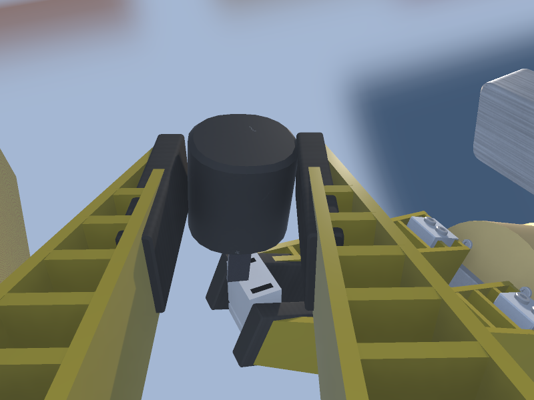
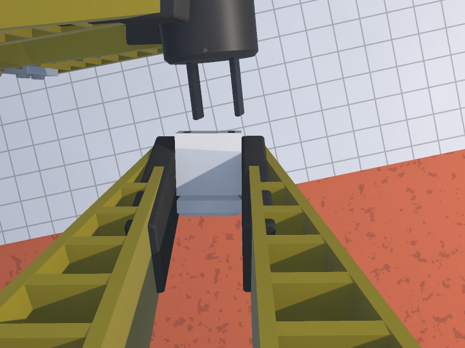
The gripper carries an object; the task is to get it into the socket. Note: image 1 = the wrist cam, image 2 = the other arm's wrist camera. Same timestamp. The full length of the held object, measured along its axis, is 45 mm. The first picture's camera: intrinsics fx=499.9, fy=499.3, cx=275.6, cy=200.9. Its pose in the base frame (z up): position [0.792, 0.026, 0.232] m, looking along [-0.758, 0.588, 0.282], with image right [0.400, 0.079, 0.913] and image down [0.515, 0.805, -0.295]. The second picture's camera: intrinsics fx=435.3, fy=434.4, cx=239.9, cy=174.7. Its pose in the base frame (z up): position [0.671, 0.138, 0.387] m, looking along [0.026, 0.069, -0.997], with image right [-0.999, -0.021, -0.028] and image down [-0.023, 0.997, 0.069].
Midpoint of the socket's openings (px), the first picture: (253, 274)
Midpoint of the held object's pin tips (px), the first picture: (234, 264)
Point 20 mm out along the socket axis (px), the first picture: (253, 223)
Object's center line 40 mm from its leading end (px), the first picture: (242, 155)
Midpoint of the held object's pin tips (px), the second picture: (219, 117)
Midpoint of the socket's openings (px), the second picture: (209, 131)
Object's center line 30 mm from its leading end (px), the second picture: (207, 11)
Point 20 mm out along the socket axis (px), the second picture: (208, 60)
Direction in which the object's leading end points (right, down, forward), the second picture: [0.10, 0.97, 0.22]
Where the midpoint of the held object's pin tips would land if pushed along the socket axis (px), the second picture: (219, 130)
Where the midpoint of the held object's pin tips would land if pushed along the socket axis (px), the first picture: (234, 274)

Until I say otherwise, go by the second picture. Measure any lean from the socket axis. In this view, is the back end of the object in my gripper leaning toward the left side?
Yes

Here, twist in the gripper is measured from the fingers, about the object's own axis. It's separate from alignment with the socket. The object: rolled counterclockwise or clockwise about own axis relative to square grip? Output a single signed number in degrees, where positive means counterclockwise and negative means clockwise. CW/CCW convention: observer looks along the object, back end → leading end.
12

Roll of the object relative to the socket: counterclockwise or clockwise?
Clockwise

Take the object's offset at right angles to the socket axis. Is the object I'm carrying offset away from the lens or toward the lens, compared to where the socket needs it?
It's offset away from the lens.

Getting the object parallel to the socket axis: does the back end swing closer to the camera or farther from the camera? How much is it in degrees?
Farther, 2°

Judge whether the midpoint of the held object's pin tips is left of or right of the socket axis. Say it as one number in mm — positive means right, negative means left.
3

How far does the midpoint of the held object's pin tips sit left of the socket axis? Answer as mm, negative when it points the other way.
-3
